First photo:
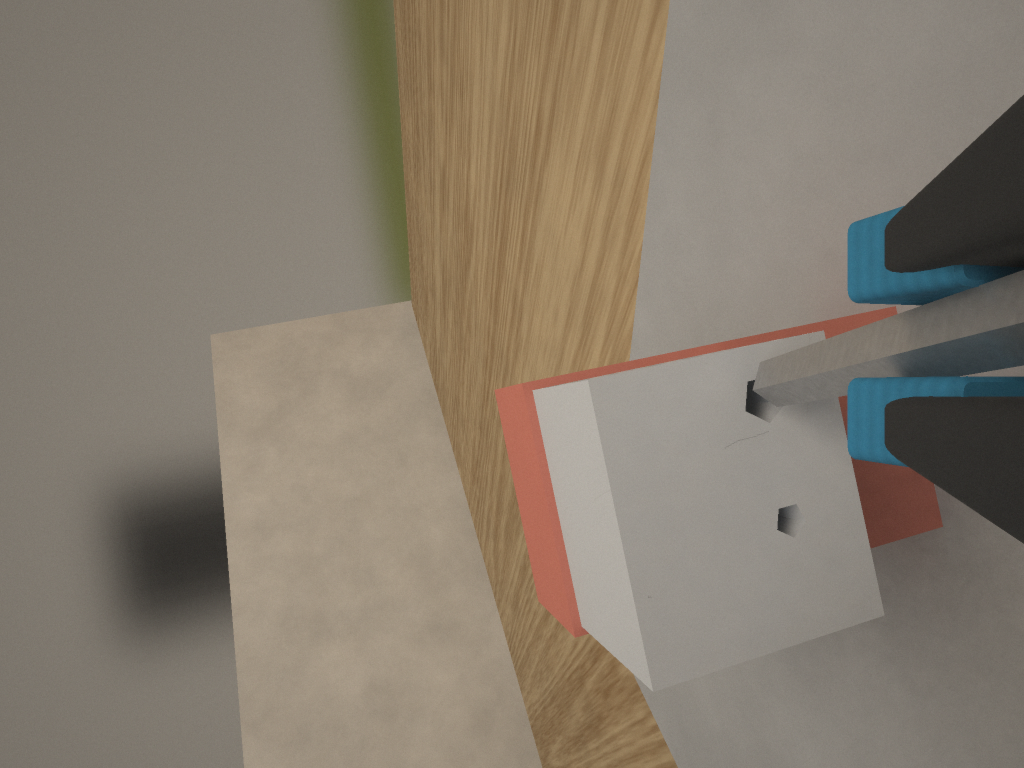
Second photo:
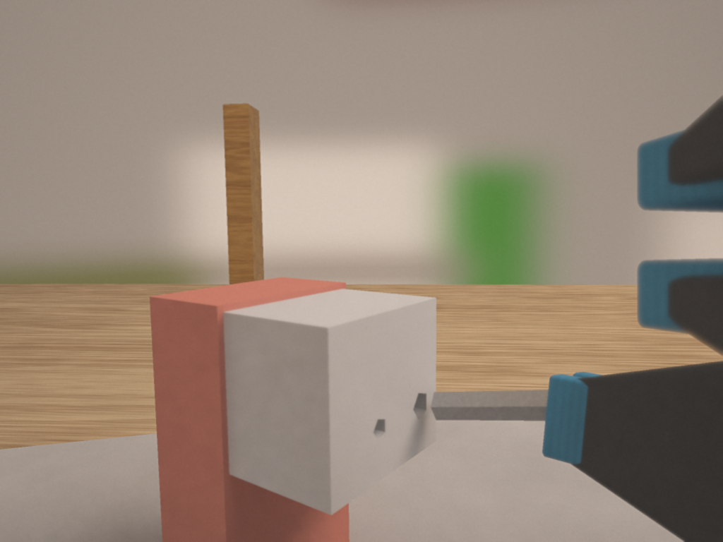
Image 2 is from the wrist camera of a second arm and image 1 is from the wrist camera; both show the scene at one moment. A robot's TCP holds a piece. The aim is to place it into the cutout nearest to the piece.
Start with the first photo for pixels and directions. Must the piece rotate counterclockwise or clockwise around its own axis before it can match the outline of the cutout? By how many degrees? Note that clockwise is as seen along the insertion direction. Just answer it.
11.3° counterclockwise
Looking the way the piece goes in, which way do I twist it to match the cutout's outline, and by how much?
Counterclockwise, 11.3°
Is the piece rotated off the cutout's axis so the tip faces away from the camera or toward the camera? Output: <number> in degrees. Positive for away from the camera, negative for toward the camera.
+11.0
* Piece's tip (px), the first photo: [775, 382]
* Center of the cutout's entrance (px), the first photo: [764, 398]
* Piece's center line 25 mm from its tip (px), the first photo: [858, 360]
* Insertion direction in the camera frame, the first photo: [-0.22, 0.06, 0.97]
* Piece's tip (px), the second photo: [436, 405]
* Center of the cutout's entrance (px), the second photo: [420, 405]
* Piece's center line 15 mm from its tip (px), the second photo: [487, 405]
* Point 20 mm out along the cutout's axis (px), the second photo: [486, 420]
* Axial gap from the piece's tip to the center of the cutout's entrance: 4 mm
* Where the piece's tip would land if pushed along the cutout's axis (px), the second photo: [425, 403]
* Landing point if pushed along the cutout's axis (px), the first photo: [762, 383]
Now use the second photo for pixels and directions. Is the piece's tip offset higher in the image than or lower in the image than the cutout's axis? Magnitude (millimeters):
1 mm higher
